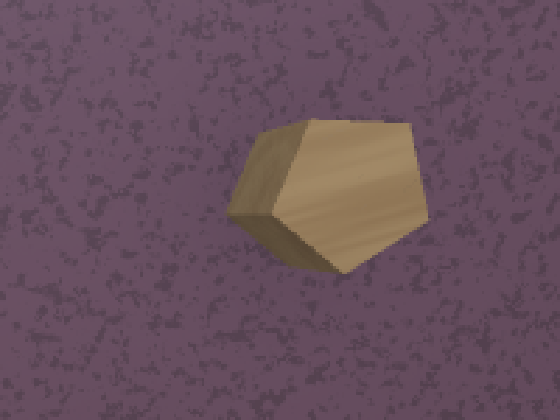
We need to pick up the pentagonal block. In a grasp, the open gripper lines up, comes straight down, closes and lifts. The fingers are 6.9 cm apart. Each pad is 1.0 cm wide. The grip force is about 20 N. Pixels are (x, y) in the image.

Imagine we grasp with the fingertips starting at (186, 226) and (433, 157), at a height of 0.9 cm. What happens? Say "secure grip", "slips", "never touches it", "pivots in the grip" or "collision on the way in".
secure grip
